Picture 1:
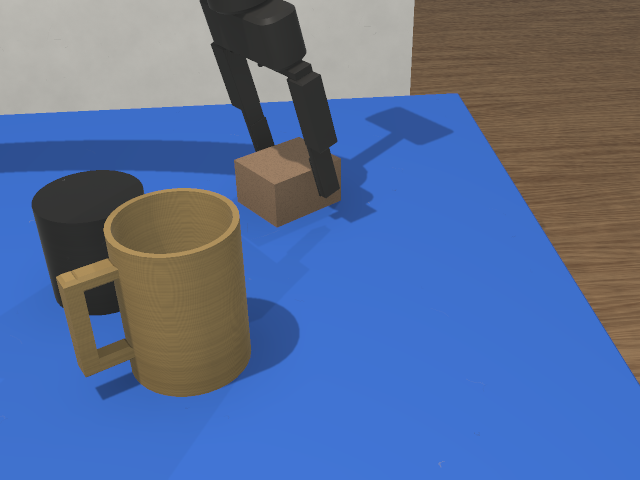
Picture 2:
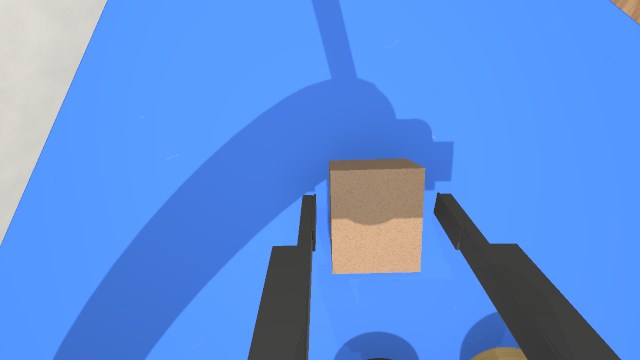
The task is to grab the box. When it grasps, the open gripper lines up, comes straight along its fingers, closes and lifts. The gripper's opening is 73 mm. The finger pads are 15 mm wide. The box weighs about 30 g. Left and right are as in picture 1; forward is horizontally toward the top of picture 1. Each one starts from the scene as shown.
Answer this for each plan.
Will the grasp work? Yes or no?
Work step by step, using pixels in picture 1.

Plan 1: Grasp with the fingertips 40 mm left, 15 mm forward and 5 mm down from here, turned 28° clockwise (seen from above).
Open fingertips: (244, 150) and (253, 192)
Their height above the table: 18 mm
Way in: a finger hits the box at (251, 170).
Answer: No

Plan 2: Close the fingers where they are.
Open fingertips: (270, 157) and (326, 190)
Their height above the table: 22 mm
Way in: clear.
The fingers overlap it by 17 mm from their tips.
Width at the pads: 51 mm
Once gripped, the pads press on it head-on.
Weight: about 30 g
Center of mass: (288, 180)
The pads can hold that.
Answer: Yes

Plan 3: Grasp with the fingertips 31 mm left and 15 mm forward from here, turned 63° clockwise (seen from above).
Open fingertips: (235, 185) and (280, 147)
Their height above the table: 22 mm
Way in: clear.
The fingers overlap it by 16 mm from their tips.
They meet a corner or a slope.
That's too steep for friction to hold.
Answer: No

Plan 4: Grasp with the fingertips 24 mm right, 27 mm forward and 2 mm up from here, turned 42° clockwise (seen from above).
Open fingertips: (324, 176) and (330, 135)
Their height above the table: 24 mm
Way in: a finger hits the box at (311, 163).
Answer: No

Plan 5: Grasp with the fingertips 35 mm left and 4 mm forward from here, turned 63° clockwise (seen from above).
Open fingertips: (228, 192) and (274, 152)
Their height above the table: 22 mm
Way in: clear.
The fingers overlap it by 16 mm from their tips.
They meet a corner or a slope.
That's too steep for friction to hold.
Answer: No
